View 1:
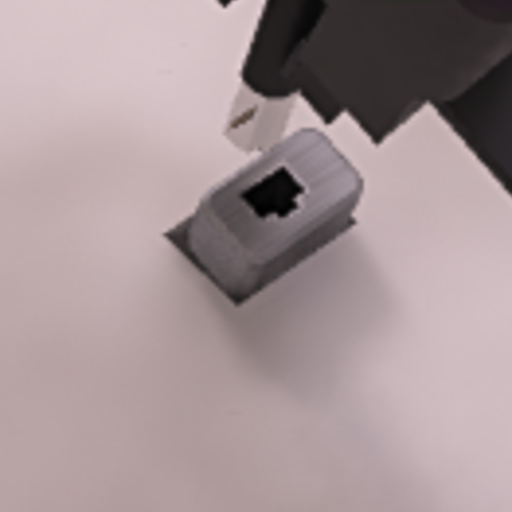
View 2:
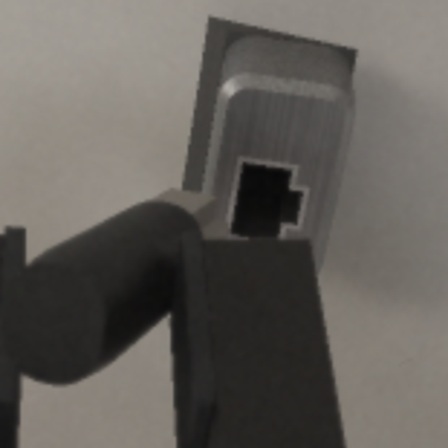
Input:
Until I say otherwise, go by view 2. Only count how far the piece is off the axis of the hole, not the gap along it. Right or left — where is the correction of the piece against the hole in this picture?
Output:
Right

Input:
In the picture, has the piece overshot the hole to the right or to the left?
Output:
It has overshot to the left.

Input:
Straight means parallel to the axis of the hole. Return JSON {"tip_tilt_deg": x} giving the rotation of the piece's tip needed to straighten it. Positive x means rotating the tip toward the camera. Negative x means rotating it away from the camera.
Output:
{"tip_tilt_deg": 18}

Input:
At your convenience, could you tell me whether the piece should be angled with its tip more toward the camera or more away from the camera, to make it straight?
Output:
Toward

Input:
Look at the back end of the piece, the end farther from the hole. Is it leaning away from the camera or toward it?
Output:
Toward it

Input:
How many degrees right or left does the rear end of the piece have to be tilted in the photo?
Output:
11° right.
